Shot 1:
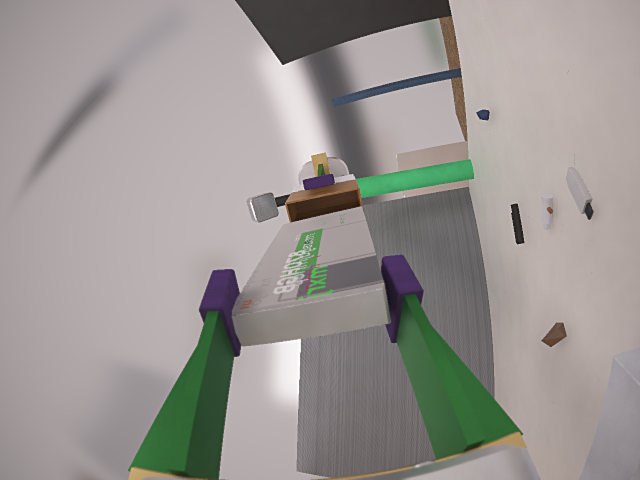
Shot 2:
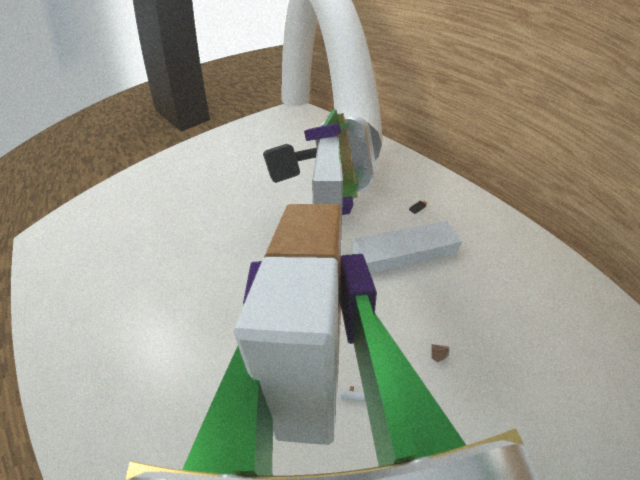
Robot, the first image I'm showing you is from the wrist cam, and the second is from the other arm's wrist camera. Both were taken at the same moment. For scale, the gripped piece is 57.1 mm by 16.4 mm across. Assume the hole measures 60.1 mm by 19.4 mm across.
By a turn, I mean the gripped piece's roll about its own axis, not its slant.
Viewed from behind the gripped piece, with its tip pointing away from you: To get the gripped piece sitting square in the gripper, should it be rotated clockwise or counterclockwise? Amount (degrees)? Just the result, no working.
clockwise, 11°

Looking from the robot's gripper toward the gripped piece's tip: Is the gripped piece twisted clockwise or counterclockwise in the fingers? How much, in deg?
counterclockwise, 11°
